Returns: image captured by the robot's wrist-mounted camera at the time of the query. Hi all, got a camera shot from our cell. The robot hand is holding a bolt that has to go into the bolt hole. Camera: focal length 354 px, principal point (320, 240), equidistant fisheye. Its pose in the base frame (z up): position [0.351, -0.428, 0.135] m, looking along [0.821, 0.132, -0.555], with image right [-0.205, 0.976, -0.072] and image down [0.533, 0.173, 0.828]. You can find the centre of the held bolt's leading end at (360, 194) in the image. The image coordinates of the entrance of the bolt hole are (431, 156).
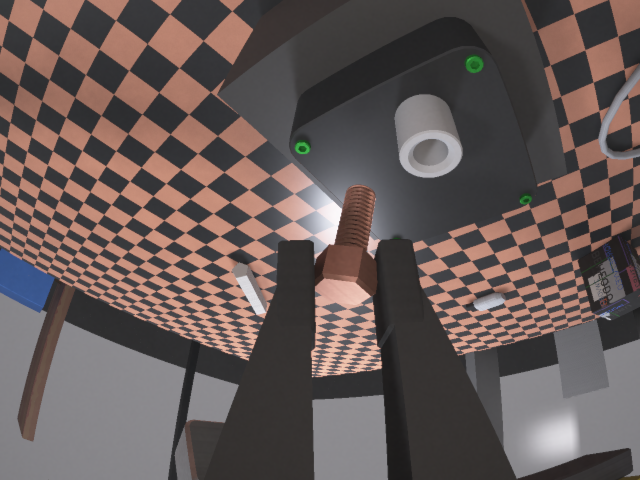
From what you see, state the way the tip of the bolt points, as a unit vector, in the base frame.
[-0.03, 0.14, -0.99]
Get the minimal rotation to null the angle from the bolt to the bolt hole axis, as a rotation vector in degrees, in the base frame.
[-8, -2, 0]
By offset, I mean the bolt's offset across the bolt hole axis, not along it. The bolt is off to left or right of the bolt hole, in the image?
Left
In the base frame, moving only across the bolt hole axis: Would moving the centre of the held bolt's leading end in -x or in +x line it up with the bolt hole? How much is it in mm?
-x, 16.4 mm
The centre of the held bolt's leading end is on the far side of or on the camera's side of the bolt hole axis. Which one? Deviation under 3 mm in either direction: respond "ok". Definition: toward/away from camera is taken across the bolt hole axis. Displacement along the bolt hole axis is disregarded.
Far side
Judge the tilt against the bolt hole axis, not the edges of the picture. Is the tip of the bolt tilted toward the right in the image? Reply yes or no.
yes
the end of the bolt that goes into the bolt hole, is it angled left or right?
right
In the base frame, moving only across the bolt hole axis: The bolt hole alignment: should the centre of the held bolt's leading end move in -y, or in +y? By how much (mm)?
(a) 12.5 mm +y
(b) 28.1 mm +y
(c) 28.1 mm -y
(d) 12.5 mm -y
a
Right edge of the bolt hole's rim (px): (449, 155)
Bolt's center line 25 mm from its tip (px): (344, 280)
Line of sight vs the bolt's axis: 48°
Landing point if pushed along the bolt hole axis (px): (360, 189)
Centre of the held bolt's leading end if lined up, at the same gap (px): (432, 161)
